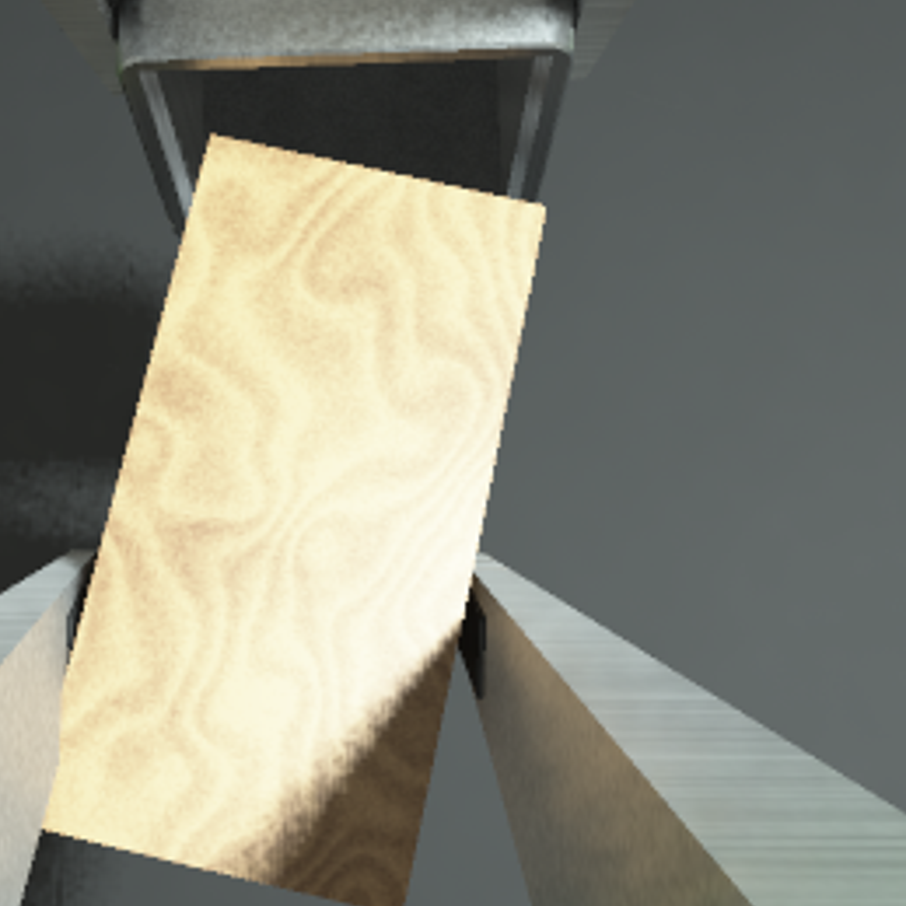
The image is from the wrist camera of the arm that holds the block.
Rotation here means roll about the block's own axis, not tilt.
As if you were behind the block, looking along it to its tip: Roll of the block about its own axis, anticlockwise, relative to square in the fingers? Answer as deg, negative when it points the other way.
0.1
